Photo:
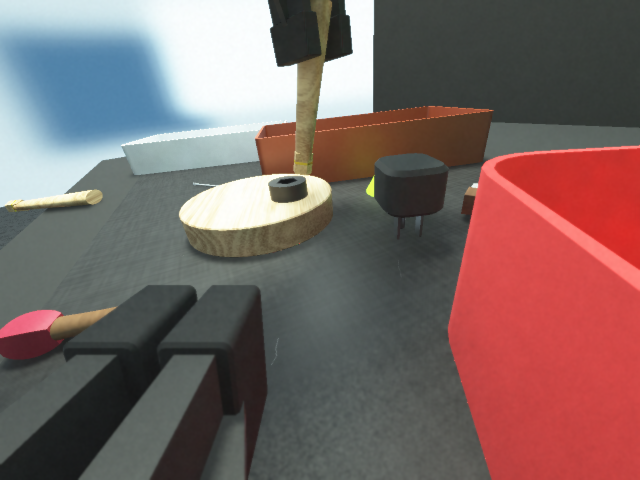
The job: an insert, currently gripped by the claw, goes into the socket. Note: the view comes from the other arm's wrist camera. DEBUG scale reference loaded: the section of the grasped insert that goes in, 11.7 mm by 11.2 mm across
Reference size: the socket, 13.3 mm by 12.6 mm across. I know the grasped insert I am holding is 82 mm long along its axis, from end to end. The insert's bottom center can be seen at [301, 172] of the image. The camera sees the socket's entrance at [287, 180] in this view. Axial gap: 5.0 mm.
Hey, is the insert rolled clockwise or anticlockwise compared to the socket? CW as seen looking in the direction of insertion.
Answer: Anticlockwise
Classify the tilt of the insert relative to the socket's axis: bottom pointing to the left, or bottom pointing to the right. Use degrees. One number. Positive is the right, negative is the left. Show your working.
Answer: Bottom at [301, 172]
50 mm back along its center line: [308, 80]
If it were straight, that would be at [289, 80]
The difference has a component of 18.7 px to the right
At about 1.85 px/mm, that's 18.7 / 1.85 = 10.1 mm
Its top leans asin(10.1 / 50) = 12° that way, so its bottom points to the left
Answer: -12
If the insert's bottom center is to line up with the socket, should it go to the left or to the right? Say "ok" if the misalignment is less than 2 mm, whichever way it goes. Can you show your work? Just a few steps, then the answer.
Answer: Bottom at [301, 172], socket at [287, 180]
Gap along the axis ≈ 5.0 mm
Pushed straight in, it lands at [302, 180]
Its miss has a component of 15.8 px to the right
Scale that way ≈ 1.55 px/mm
Offset = 15.8 / 1.55 = 10.2 mm
Answer: Left
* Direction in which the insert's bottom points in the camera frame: [-0.11, 0.87, 0.48]
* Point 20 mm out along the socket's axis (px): [281, 149]
